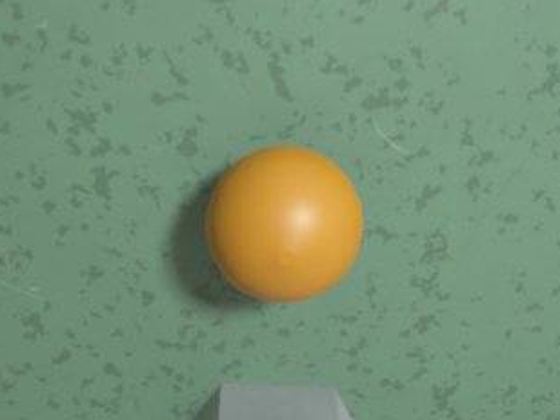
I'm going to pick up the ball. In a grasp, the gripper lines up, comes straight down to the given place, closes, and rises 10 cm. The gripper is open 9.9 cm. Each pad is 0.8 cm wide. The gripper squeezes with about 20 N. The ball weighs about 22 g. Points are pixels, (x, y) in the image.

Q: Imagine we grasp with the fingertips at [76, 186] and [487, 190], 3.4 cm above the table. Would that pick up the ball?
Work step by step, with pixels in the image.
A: Way in: clear.
The fingers overlap it by 0.4 cm from their tips.
They meet a corner or a slope.
That's too steep for friction to hold.
Answer: No.
